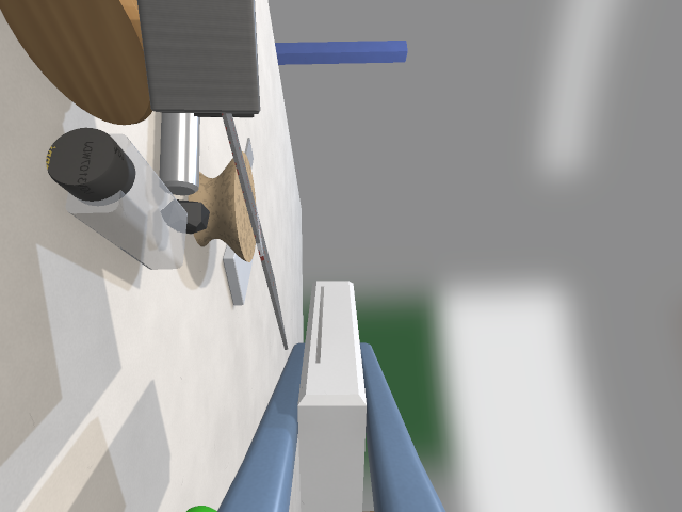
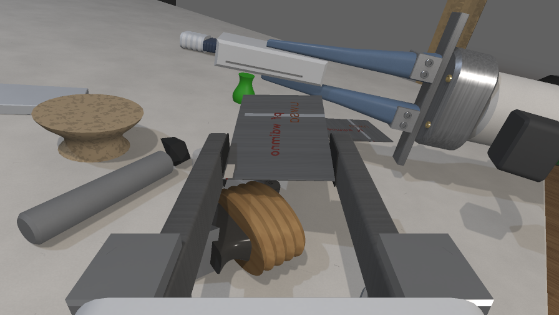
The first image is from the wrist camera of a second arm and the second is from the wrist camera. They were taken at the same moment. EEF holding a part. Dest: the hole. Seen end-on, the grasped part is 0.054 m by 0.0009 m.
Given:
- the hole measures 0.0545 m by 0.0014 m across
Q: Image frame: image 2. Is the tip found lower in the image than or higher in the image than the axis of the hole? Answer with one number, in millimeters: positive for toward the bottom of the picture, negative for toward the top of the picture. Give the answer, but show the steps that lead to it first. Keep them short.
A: Tip at [282, 95], hole at [264, 69]
Gap along the axis ≈ 11.8 mm
Pushed straight in, it lands at [281, 90]
Its miss has a component of 21.5 px toward the bottom of the picture
Scale that way ≈ 1.41 px/mm
Offset = 21.5 / 1.41 = 15.2 mm
Answer: 15.2
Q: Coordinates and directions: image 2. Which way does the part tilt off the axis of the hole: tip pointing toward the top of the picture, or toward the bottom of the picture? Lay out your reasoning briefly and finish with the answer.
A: Tip at [282, 95]
50 mm back along its center line: [280, 136]
If it were straight, that would be at [286, 121]
The difference has a component of 15.6 px toward the bottom of the picture
At about 1.66 px/mm, that's 15.6 / 1.66 = 9.4 mm
Its back end leans asin(9.4 / 50) = 11° that way, so its tip points toward the top of the picture
Answer: up
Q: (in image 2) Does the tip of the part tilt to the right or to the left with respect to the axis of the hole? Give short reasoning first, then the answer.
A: Tip at [282, 95]
50 mm back along its center line: [280, 136]
If it were straight, that would be at [286, 121]
The difference has a component of 6.1 px to the left
At about 1.79 px/mm, that's 6.1 / 1.79 = 3.4 mm
Its back end leans asin(3.4 / 50) = 4° that way, so its tip points to the right
Answer: right
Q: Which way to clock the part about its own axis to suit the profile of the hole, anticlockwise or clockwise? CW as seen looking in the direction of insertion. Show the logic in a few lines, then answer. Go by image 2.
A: Across its tip, its midline runs from [245, 95] to [319, 95]
Matched to the hole, that would run from [245, 88] to [318, 102]
So it's rolled about 12° anticlockwise
Answer: clockwise
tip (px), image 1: [278, 307]
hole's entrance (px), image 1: [320, 318]
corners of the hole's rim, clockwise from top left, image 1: [320, 287], [324, 287], [320, 361], [315, 361]
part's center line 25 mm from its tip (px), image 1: [259, 232]
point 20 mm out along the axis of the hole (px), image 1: [320, 266]
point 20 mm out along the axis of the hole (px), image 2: [264, 76]
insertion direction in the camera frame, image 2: [-0.04, -0.46, 0.88]
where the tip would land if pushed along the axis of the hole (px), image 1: [280, 340]
